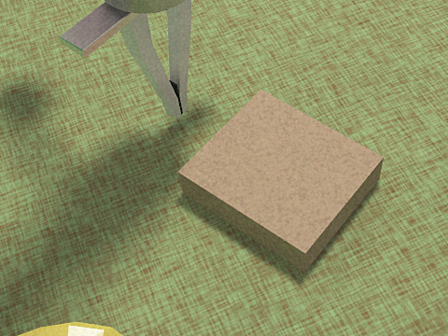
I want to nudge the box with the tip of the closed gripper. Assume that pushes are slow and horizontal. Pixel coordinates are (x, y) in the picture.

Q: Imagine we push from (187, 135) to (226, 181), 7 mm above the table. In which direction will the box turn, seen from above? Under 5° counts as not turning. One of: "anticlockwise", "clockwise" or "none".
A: anticlockwise
